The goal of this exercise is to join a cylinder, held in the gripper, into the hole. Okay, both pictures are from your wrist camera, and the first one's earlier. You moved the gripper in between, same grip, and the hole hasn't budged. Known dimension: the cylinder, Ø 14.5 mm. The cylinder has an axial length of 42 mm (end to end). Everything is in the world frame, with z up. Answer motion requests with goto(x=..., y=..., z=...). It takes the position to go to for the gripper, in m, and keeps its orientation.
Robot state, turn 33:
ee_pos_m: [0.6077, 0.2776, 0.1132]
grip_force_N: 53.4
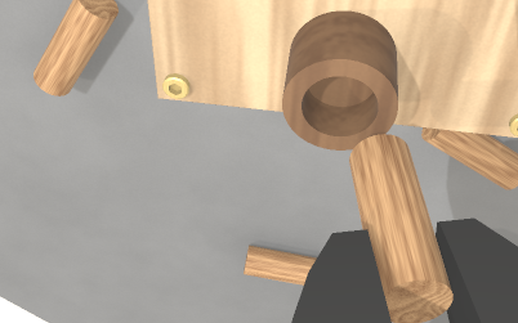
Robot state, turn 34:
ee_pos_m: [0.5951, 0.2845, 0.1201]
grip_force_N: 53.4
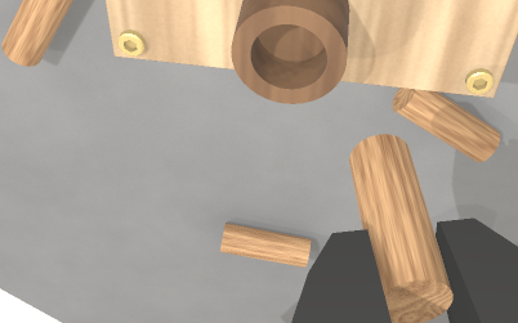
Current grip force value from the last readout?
53.4 N
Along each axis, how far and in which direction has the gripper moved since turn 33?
[-0.0126, 0.0069, 0.0069]
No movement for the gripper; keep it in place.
goto(x=0.5951, y=0.2845, z=0.1201)
